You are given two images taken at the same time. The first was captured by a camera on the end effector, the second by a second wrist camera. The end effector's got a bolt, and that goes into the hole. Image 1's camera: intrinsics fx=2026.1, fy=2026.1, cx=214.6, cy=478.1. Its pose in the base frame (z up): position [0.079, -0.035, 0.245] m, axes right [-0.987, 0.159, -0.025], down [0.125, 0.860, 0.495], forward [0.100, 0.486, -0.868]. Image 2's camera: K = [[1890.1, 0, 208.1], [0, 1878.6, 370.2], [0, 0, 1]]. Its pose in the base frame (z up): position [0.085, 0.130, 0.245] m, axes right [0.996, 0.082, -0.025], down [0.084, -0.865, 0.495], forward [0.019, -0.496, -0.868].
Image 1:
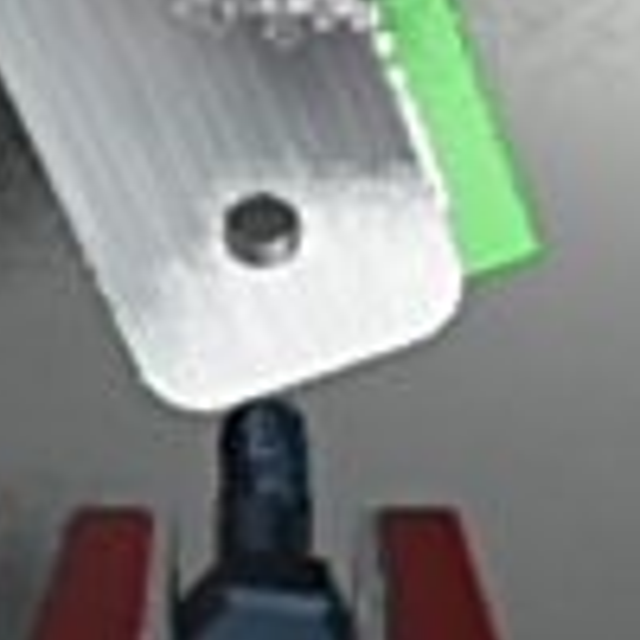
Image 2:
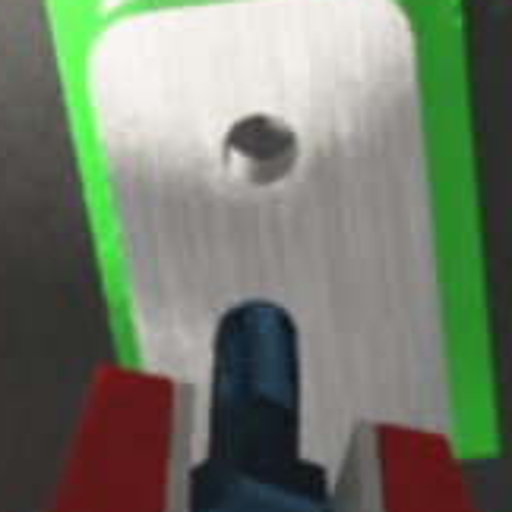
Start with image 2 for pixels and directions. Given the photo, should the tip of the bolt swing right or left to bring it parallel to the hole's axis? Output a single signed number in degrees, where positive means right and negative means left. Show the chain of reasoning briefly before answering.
Tip at [256, 335]
20 mm back along its center line: [254, 449]
If it were straight, that would be at [255, 449]
The difference has a component of 1.7 px left
At about 12.04 px/mm, that's 1.7 / 12.04 = 0.1 mm
Its back end leans asin(0.1 / 20) = 0° that way
Answer: 0
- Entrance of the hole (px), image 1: [262, 232]
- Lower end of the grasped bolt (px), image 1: [263, 432]
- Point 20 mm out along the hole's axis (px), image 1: [261, 313]
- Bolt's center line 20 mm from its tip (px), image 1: [264, 555]
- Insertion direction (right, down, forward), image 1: [0.03, -0.50, 0.87]
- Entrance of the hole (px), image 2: [260, 149]
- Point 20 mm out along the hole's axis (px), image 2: [260, 225]
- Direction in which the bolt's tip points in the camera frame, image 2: [0.03, -0.49, 0.87]
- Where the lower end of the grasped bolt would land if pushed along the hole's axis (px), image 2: [257, 148]
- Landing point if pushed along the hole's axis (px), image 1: [265, 232]
